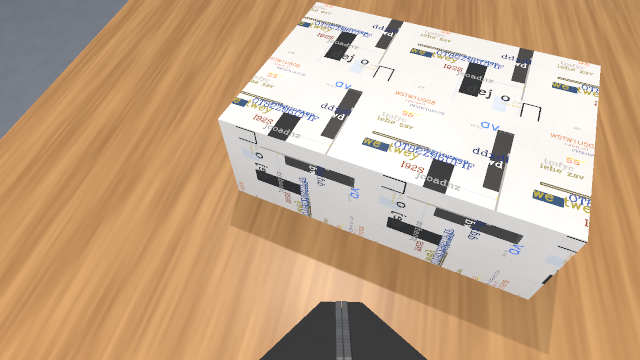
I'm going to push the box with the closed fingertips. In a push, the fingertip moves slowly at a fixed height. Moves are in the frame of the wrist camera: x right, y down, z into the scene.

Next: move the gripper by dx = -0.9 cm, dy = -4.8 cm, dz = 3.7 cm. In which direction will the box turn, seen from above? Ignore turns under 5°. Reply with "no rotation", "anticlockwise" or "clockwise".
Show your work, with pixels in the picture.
The push goes from [341, 320] to [315, 170].
In the picture, it goes mostly up.
The center of mass is at [409, 131]. Projected to the push's height, it's at [406, 143].
The push's line passes left of the center of mass.
Pushing up, left of the center of mass, turns it clockwise.
Answer: clockwise

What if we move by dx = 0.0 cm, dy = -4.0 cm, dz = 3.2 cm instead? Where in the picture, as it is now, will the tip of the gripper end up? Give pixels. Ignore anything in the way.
[336, 192]
